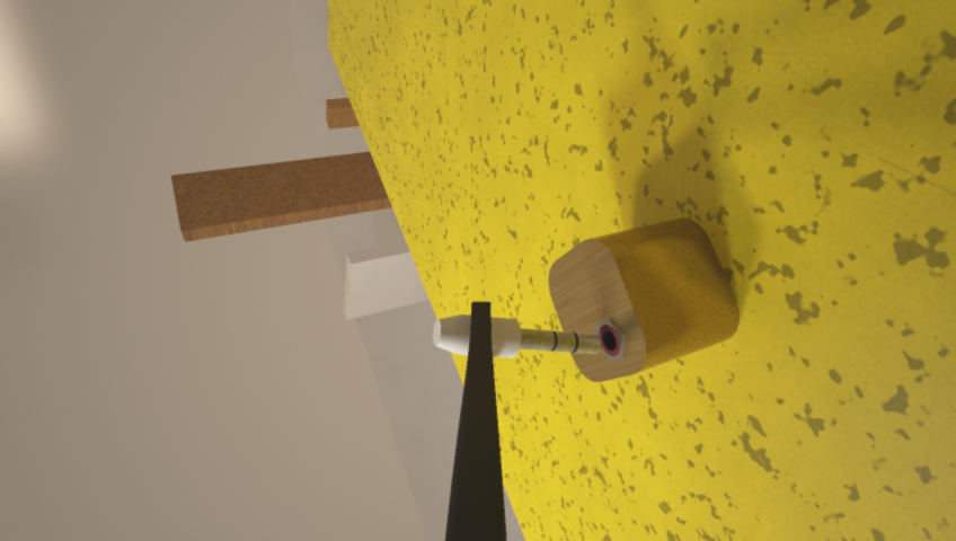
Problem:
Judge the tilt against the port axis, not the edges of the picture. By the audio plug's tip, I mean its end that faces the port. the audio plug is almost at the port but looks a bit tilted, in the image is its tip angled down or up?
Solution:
its tip is angled down.
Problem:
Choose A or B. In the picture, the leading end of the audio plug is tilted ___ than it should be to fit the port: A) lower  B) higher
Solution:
A
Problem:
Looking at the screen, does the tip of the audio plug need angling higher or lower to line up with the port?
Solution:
Higher
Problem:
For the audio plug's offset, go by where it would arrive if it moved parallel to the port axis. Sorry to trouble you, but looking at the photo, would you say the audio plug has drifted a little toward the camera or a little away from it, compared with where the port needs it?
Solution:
away
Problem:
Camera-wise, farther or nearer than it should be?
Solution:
Farther
